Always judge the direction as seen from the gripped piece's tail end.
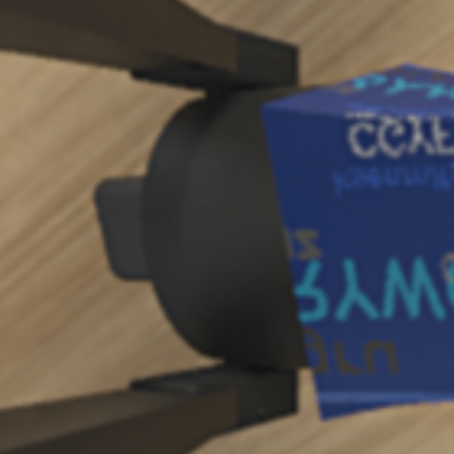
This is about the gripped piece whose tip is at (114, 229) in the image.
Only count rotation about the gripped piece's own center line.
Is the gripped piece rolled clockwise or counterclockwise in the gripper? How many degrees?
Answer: 17° counterclockwise
